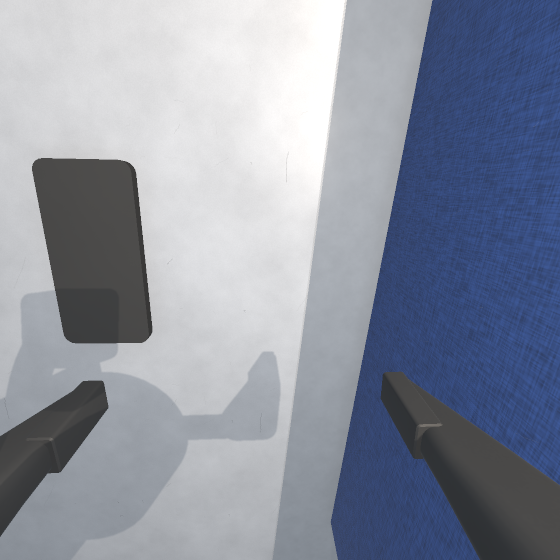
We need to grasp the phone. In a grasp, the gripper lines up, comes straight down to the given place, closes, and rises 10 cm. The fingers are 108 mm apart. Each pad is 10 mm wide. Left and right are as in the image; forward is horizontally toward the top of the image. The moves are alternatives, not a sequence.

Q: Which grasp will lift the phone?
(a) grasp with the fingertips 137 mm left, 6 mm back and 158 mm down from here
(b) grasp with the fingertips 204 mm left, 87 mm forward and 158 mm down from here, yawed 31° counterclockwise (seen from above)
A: (a)
